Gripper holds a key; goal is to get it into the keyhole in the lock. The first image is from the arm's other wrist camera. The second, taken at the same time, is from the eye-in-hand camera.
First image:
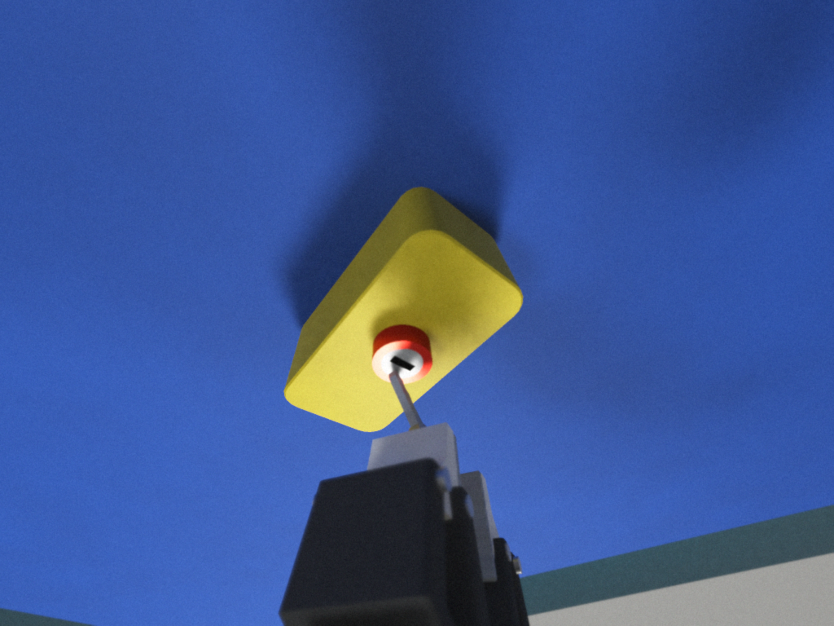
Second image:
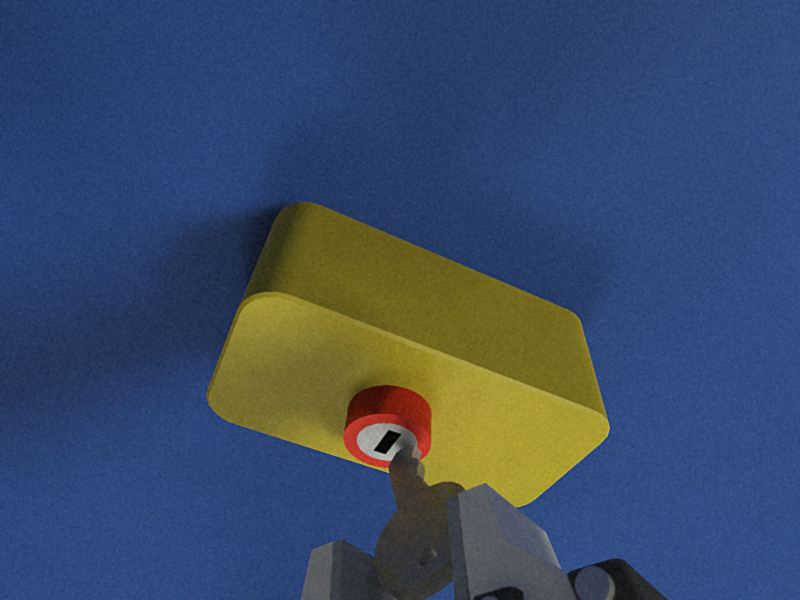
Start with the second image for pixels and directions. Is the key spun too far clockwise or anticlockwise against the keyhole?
clockwise
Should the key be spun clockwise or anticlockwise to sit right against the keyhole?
anticlockwise
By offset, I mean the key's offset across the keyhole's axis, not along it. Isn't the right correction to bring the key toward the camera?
Yes
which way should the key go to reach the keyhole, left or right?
left
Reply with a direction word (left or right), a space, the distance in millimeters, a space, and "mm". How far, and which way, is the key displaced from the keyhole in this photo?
right 4.2 mm
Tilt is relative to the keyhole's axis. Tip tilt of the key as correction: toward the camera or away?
As correction, the tip should be tilted 26° toward the camera.
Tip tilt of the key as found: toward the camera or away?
As found, the tip is tilted 26° away from the camera.
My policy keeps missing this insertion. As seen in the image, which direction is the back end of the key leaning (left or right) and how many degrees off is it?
Right, 9 degrees
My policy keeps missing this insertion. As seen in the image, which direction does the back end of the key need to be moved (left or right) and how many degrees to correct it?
Left, 9 degrees
